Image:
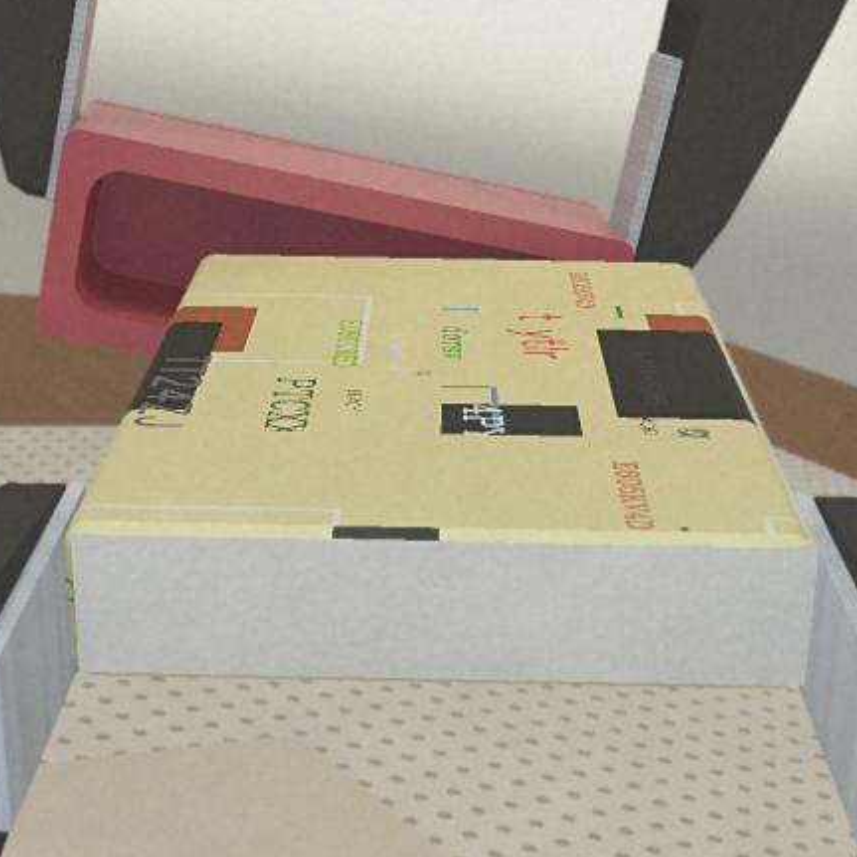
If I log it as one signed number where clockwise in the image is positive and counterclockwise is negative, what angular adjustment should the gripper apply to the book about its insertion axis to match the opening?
12°
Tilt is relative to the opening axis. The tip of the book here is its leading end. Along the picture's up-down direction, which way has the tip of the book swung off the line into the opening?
Upward
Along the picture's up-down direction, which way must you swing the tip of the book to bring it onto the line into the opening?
Downward
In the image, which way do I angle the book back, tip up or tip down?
Tip down
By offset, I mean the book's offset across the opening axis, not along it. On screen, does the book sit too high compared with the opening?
No
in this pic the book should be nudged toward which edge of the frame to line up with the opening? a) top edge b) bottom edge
a
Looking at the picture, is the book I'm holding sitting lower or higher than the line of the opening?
lower
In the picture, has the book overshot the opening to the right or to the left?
It has overshot to the right.
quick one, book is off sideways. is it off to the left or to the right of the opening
to the right
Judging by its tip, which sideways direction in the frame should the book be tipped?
Left
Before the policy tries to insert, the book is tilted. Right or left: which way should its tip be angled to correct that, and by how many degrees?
Left, 5 degrees
